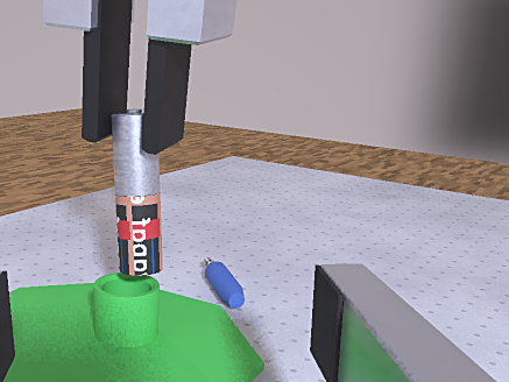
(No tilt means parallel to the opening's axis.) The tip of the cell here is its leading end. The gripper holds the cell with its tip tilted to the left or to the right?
The tip is tilted to the right.
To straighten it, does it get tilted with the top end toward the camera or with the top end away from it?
Top toward
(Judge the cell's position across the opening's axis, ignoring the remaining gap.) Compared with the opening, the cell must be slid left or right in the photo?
Left
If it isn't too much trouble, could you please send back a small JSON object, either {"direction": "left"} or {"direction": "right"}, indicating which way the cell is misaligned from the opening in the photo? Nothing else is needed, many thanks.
{"direction": "right"}
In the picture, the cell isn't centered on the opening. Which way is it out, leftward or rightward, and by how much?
Rightward, 4.7 mm
